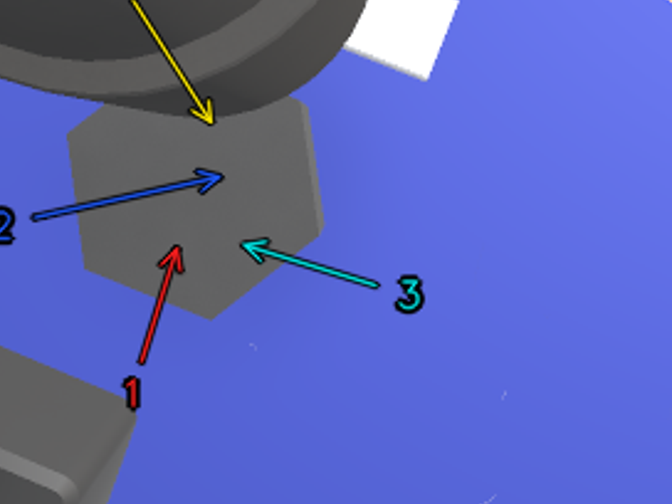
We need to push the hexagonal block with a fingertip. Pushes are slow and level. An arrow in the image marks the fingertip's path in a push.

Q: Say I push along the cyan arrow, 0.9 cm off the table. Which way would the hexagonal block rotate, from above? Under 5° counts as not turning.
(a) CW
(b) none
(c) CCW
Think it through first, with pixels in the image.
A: The push goes from [376, 285] to [244, 245].
In the image, it goes mostly left.
The center of mass is at [204, 182]. Projected to the push's height, it's at [209, 181].
The push's line passes below the center of mass.
Pushing left, below the center of mass, turns it clockwise.
Answer: a
